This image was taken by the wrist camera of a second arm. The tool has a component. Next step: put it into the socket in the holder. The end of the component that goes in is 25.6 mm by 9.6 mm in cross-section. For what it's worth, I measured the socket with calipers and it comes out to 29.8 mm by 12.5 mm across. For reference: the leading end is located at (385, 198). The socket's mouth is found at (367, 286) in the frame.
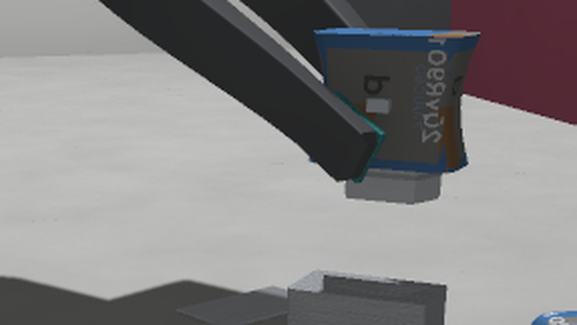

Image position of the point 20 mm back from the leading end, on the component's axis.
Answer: (390, 116)

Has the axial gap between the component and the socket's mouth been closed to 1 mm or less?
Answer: No

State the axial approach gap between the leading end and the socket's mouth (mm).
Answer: 22.6

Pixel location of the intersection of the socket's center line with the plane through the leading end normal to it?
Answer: (372, 199)

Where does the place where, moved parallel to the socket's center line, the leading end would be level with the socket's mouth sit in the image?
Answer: (379, 285)

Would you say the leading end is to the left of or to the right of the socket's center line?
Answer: Right
